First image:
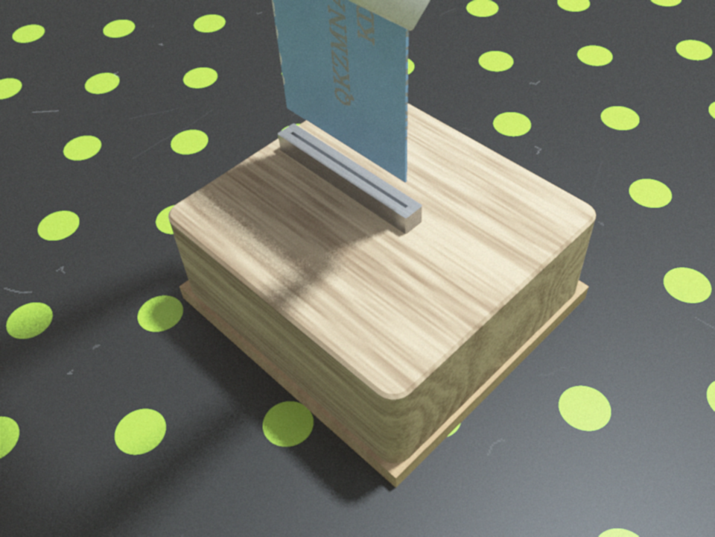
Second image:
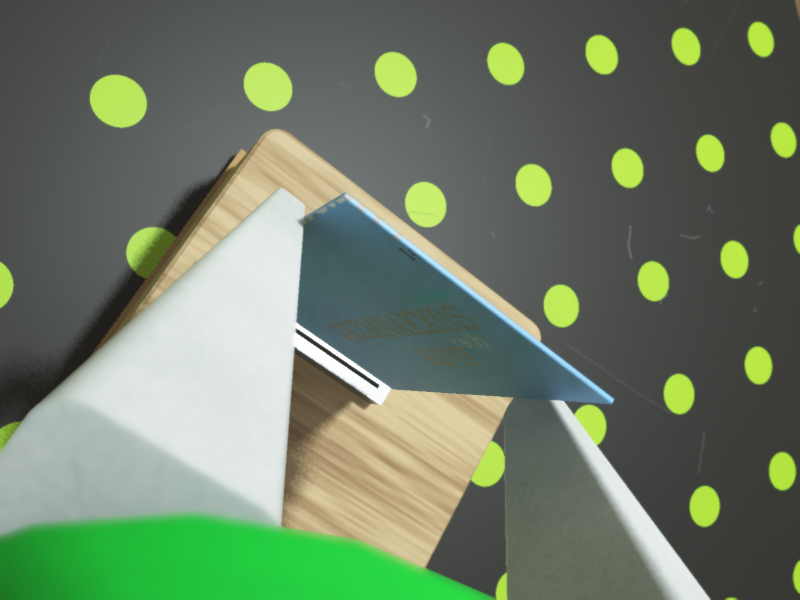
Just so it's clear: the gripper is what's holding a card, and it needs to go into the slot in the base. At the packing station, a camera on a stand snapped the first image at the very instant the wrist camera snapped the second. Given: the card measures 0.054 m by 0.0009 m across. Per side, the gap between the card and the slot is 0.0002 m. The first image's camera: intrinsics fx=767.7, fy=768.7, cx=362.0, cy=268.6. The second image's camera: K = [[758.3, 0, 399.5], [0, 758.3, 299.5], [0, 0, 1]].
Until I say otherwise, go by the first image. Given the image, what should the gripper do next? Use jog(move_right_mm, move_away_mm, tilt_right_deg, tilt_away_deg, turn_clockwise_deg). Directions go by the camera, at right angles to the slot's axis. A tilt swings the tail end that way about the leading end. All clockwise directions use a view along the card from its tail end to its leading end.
jog(0.1, 0.1, 0, 0, 0)
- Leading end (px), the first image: (344, 143)
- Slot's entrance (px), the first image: (346, 167)
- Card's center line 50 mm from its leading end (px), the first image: (333, 1)
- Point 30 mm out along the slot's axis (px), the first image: (340, 93)
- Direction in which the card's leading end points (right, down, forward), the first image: [0.04, 0.65, 0.76]
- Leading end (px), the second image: (310, 330)
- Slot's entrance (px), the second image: (298, 332)
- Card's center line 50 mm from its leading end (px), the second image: (390, 319)
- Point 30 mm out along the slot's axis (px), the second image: (336, 325)
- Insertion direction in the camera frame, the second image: [-0.41, 0.09, 0.91]
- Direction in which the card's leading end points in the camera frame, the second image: [-0.41, 0.08, 0.91]
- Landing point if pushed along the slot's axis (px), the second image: (298, 332)
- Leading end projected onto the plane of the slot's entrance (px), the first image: (345, 168)
